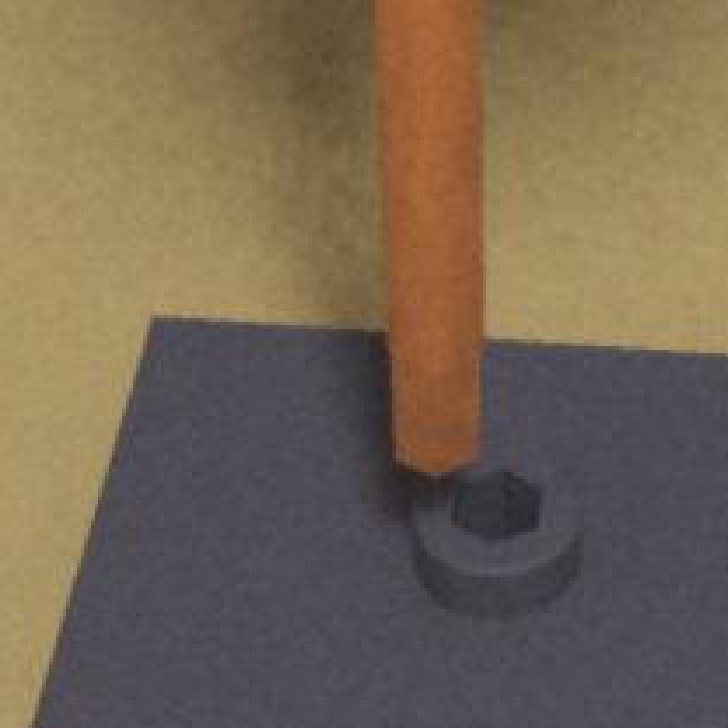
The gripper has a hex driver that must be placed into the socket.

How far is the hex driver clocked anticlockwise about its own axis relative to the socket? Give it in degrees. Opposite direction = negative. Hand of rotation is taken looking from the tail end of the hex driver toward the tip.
7
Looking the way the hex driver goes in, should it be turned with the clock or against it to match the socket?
With it
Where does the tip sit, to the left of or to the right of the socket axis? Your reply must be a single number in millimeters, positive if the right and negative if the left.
-3.9
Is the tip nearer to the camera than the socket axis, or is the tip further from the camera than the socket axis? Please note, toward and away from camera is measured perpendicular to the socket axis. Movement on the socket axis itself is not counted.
nearer
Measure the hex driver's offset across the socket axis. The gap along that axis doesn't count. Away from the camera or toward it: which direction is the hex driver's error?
Toward the camera.
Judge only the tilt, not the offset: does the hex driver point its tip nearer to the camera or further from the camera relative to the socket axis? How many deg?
0°
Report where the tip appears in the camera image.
(438, 445)
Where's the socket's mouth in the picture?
(497, 506)
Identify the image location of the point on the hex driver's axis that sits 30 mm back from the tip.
(430, 107)
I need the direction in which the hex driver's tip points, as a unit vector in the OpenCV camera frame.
[-0.08, 0.80, 0.59]
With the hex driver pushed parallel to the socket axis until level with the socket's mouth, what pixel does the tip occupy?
(440, 558)
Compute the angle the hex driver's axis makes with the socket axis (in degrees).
0°
